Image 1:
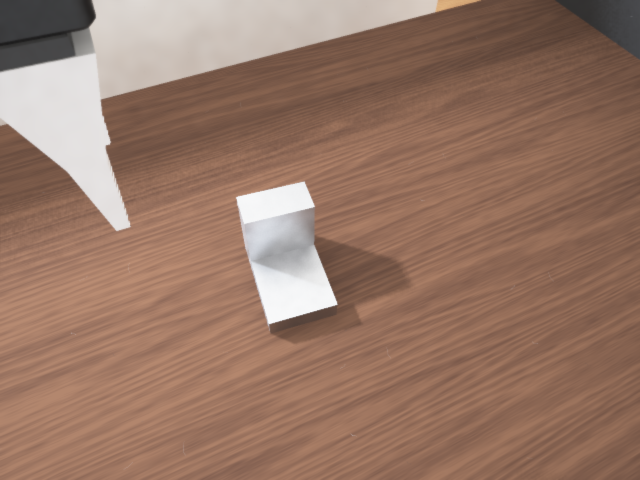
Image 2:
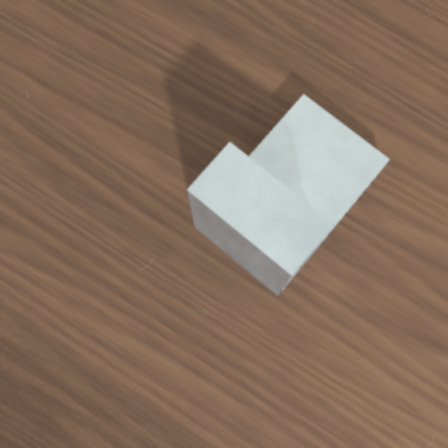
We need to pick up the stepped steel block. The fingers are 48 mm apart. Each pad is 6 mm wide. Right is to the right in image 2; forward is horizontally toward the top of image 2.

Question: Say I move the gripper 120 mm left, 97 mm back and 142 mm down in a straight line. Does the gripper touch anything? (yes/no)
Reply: no
